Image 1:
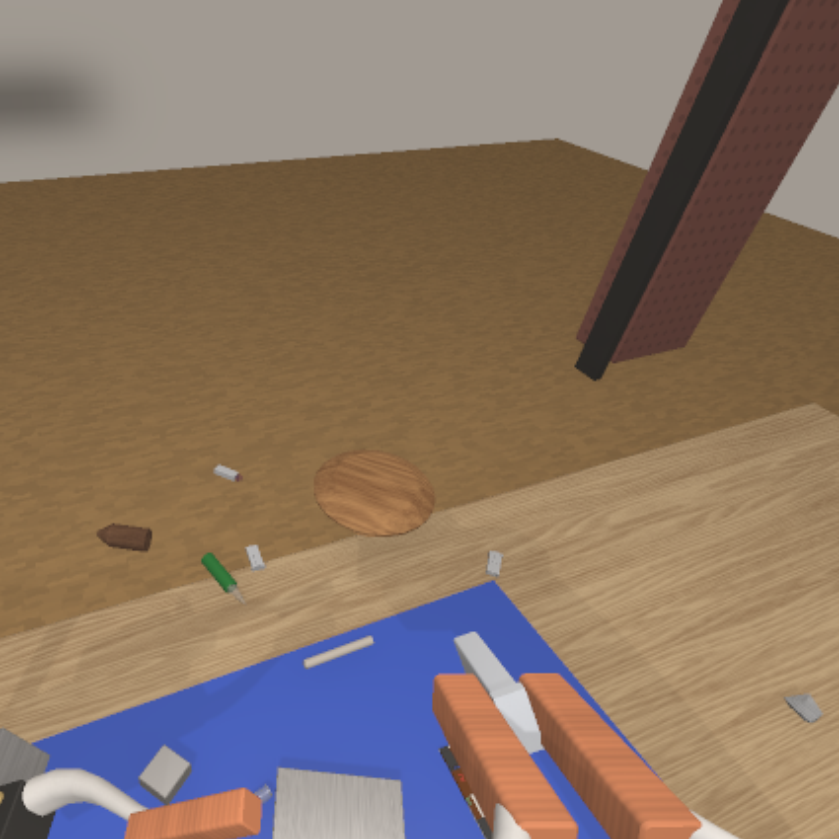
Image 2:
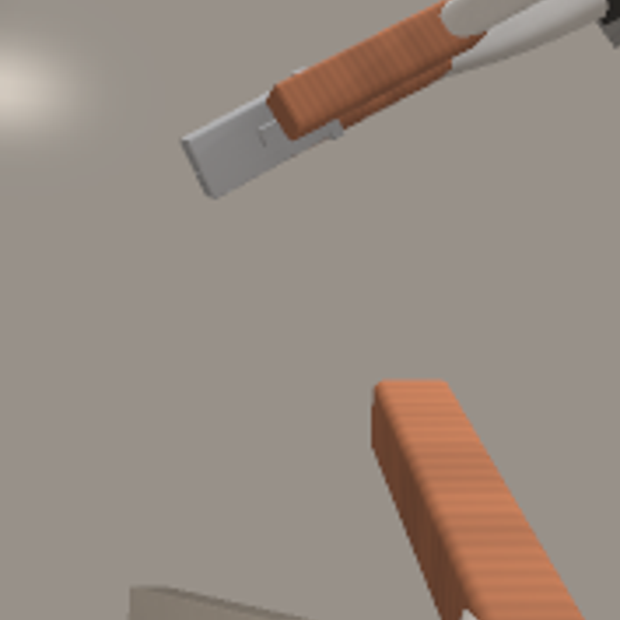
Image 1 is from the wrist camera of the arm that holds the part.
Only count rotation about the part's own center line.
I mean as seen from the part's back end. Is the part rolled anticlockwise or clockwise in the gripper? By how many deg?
Anticlockwise, 22 deg
